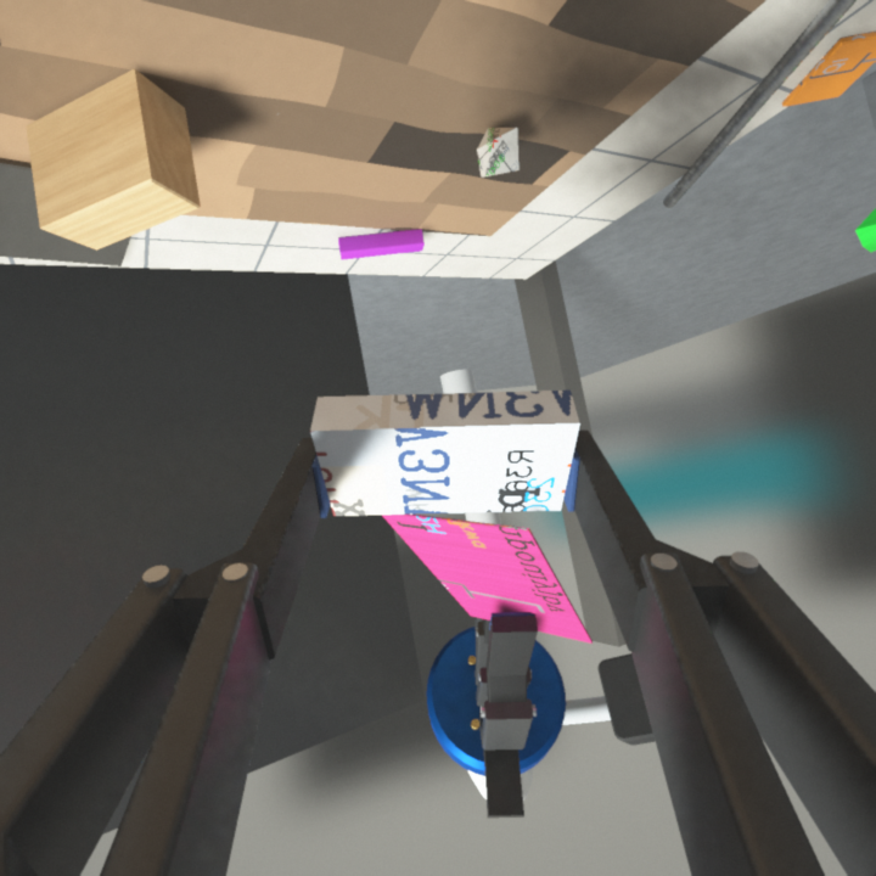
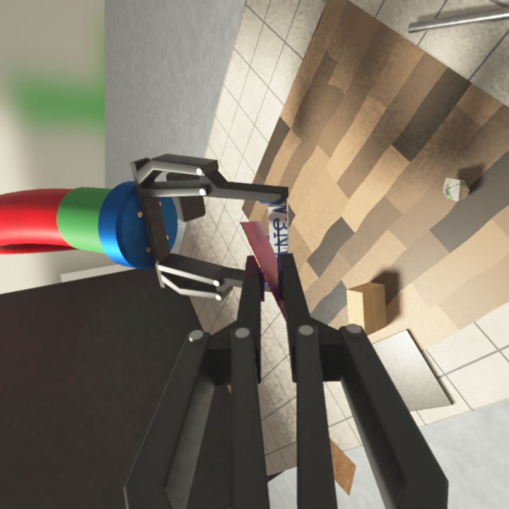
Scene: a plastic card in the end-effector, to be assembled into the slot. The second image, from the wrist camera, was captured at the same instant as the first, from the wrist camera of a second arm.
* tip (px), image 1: (448, 519)
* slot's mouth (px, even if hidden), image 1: (438, 496)
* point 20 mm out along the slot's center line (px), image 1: (440, 533)
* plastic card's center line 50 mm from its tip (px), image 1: (500, 589)
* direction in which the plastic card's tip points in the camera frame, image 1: [-0.40, -0.63, -0.67]
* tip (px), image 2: (275, 256)
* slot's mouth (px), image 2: (279, 253)
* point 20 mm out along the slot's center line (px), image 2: (278, 267)
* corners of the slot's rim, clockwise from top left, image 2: (276, 219), (279, 219), (281, 284), (279, 284)
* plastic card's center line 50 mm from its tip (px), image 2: (271, 266)
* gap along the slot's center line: 9 mm
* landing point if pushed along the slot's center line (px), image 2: (276, 250)
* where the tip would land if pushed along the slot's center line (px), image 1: (447, 501)
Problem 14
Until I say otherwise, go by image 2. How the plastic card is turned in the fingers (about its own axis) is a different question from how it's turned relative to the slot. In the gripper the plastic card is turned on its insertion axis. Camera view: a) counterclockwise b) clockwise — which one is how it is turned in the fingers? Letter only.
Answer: a
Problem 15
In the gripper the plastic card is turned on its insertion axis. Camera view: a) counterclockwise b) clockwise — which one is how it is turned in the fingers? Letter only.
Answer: a
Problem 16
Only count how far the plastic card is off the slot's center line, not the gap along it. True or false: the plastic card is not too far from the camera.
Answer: True
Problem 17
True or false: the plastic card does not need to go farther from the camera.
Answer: False
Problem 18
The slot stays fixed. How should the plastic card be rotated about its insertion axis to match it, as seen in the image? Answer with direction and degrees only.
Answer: clockwise 23 degrees
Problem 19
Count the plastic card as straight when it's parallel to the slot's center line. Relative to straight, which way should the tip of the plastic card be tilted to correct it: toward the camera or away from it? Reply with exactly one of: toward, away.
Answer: toward
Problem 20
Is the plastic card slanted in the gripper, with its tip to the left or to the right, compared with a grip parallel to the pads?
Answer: right
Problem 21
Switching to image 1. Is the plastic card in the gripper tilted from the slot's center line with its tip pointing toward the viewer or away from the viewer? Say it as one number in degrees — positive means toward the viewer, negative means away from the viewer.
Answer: 1
